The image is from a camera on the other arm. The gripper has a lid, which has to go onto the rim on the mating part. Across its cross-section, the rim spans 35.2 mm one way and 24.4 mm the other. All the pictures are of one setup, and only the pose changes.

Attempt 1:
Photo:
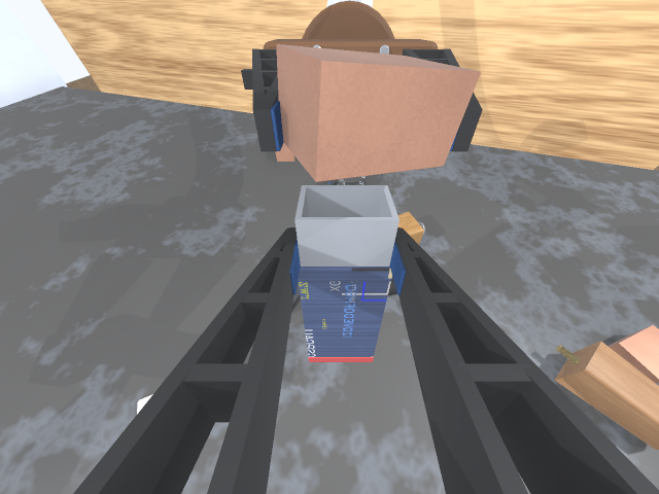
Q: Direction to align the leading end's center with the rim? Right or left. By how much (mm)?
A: Left, 4 mm
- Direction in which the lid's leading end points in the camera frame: [-0.09, 0.75, 0.66]

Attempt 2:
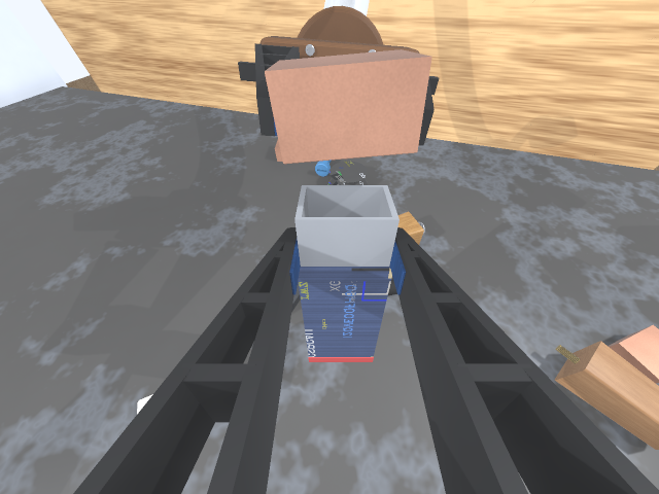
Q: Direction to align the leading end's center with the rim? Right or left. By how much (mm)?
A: Right, 1 mm
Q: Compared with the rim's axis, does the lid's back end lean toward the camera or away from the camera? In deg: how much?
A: 0 deg
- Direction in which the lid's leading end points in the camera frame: [0.07, 0.75, 0.66]

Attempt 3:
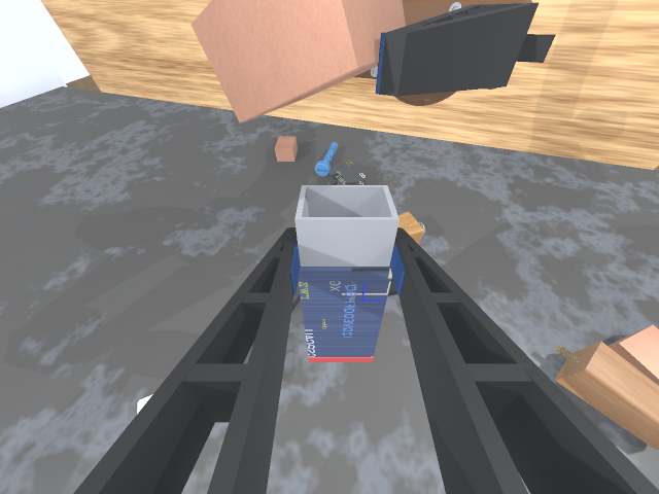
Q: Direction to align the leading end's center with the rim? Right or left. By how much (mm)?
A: Right, 8 mm
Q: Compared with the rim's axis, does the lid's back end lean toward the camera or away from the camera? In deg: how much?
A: Away, 10 deg
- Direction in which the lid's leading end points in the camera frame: [0.34, 0.80, 0.49]

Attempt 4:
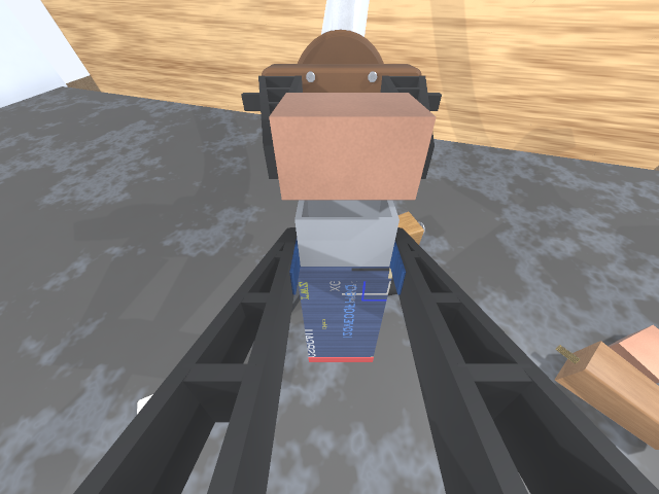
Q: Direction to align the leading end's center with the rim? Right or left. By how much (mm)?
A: 0 mm
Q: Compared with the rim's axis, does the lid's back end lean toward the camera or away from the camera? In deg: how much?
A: 0 deg
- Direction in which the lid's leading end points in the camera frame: [0.00, 0.75, 0.66]

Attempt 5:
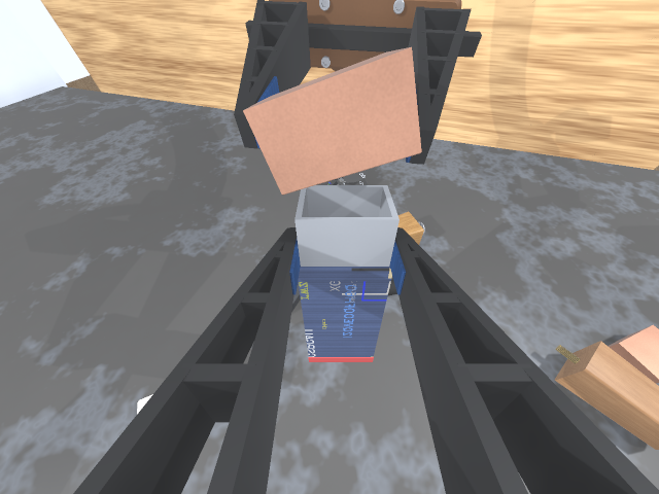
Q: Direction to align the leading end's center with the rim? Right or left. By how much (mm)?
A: 0 mm
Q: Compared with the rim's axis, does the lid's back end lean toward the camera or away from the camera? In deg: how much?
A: Away, 4 deg
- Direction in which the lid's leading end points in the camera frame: [0.30, 0.77, 0.57]

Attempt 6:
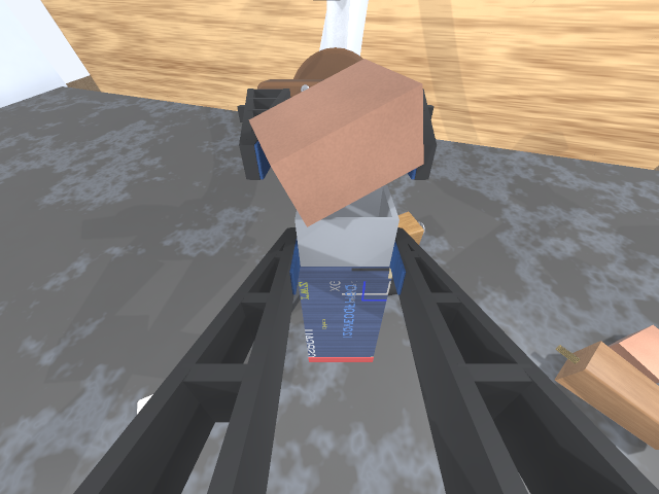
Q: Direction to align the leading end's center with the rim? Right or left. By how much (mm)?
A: 0 mm
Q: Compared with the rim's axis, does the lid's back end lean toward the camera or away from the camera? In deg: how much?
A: Toward, 14 deg
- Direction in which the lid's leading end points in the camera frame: [0.29, 0.56, 0.78]

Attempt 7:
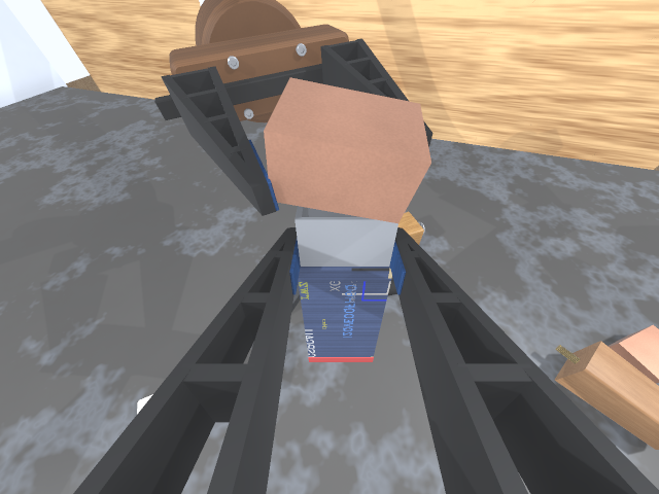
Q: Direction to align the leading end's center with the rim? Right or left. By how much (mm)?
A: Right, 2 mm
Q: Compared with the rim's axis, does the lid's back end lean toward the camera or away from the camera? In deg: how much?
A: Toward, 14 deg
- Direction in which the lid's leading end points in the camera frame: [-0.13, 0.56, 0.82]
